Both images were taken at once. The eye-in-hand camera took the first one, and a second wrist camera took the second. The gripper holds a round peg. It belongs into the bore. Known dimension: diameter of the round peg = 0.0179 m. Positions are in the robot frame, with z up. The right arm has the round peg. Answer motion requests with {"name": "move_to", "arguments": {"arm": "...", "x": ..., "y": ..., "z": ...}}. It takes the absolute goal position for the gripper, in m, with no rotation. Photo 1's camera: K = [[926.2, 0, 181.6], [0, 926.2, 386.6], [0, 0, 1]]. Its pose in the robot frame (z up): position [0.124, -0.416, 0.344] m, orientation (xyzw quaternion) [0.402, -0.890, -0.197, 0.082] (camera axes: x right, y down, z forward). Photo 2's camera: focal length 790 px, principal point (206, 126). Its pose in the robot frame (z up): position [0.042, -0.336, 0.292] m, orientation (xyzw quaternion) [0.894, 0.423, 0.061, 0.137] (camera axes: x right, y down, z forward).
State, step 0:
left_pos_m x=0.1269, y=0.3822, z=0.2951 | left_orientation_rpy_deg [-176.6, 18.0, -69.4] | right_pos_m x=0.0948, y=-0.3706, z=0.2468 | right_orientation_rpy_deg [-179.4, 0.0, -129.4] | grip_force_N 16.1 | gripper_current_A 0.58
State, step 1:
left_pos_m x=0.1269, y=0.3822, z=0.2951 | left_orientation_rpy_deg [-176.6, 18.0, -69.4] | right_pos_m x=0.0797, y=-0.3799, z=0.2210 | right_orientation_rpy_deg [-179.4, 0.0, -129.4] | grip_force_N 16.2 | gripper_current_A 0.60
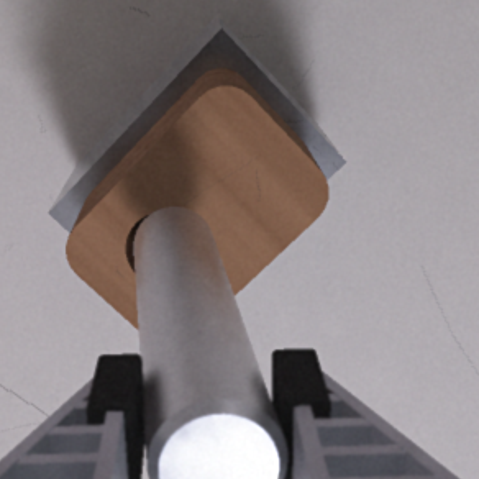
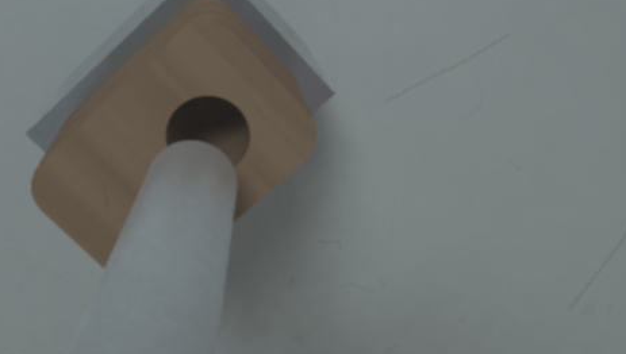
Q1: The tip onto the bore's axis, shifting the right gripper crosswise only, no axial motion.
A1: {"name": "move_to", "arguments": {"arm": "right", "x": 0.0777, "y": -0.3746, "z": 0.2210}}
